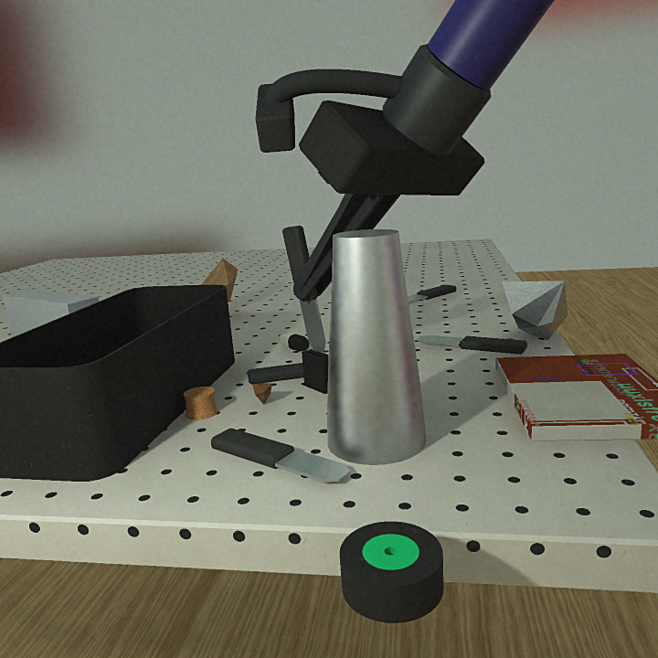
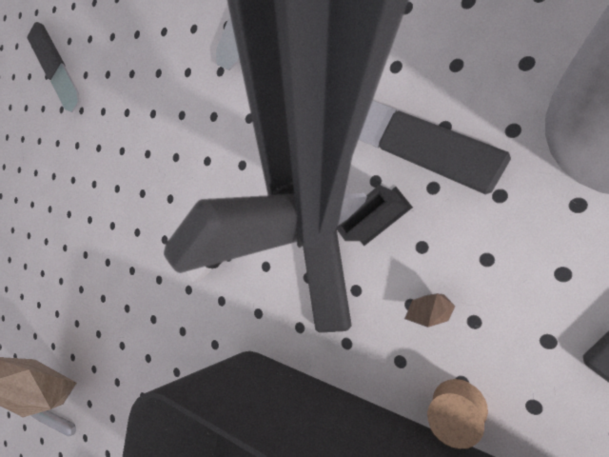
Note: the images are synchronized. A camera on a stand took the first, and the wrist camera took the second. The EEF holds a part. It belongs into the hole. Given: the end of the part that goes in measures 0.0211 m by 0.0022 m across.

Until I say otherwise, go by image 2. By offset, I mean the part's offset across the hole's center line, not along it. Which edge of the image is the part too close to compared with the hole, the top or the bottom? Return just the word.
top

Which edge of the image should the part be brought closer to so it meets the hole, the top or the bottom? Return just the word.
bottom

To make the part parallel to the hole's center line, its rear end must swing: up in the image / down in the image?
up

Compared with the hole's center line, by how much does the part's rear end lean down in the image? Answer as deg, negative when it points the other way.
7.9

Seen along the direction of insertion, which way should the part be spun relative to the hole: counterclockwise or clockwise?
It should be spun clockwise.

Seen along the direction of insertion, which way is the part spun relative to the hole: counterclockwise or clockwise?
It's spun counterclockwise.

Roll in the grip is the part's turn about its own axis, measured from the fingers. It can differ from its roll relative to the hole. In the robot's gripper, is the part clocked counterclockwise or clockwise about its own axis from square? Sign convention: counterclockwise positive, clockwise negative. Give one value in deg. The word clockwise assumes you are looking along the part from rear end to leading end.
-8.4

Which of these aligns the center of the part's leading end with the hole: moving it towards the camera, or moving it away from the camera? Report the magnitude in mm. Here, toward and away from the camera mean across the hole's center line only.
2.7 mm towards

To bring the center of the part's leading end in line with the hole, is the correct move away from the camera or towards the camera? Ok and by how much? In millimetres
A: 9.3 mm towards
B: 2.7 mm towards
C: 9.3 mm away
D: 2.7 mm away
B

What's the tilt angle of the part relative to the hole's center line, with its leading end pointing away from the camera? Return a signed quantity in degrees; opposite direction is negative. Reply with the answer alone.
-0.1

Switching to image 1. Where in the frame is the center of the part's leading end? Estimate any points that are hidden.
x=319, y=351

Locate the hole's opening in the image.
x=317, y=354

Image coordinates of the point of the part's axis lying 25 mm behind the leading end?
x=313, y=323

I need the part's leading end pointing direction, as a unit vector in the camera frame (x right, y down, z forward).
[0.20, 0.95, 0.23]

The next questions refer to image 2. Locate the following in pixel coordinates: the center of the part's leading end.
x=355, y=209

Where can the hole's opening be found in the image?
x=361, y=213

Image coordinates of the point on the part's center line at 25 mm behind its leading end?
x=333, y=213

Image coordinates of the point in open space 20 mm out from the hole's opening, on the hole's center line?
x=345, y=210

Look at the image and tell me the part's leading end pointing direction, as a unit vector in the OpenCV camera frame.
[0.49, -0.12, 0.86]

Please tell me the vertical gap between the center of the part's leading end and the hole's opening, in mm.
1.5

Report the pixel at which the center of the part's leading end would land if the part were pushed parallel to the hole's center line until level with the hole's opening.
x=356, y=209

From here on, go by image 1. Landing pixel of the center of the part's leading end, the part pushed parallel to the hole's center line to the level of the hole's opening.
x=319, y=353

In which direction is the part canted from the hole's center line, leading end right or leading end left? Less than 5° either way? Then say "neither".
right
